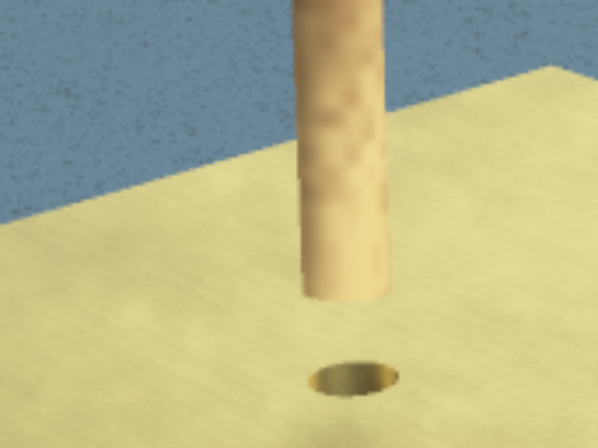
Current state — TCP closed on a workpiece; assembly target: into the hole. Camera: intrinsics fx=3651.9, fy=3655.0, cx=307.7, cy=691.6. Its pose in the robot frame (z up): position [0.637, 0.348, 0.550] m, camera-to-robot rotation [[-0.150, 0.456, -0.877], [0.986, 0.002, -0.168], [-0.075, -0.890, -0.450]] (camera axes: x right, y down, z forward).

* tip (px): [346, 291]
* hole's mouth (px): [353, 378]
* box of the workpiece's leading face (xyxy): [302, 281, 390, 301]
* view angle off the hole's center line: 68.1°
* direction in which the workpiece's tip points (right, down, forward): [0.04, 0.94, 0.33]
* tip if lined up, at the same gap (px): [346, 289]
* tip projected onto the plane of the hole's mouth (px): [353, 381]
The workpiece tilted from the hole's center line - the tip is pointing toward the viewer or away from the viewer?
toward
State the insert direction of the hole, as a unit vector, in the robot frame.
[0.00, 0.00, -1.00]
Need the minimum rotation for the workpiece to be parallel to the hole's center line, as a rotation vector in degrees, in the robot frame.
[1, 8, 0]
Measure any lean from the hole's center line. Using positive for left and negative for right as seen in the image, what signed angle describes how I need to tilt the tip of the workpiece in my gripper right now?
-2.3°
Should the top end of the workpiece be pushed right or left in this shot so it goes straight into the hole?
Left.
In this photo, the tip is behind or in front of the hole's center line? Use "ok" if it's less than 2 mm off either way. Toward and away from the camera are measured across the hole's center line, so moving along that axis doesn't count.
ok
